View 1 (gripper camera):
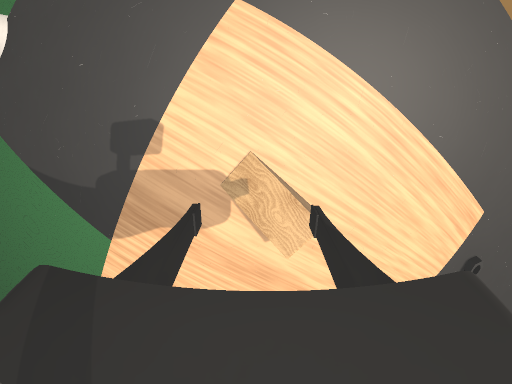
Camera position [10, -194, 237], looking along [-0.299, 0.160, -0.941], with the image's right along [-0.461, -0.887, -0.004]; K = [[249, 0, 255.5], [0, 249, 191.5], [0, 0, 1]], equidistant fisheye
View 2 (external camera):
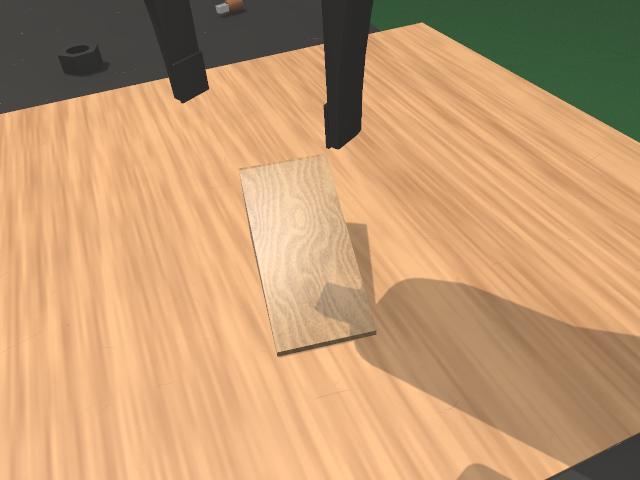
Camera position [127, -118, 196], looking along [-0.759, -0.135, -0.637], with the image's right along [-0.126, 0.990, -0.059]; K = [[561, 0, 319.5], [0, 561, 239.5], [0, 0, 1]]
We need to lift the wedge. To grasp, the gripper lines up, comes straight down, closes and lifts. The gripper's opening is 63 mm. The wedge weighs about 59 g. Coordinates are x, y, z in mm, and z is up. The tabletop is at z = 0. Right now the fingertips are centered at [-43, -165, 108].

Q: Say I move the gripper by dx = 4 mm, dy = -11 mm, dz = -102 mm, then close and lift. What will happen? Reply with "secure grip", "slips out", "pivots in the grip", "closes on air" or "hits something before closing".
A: slips out
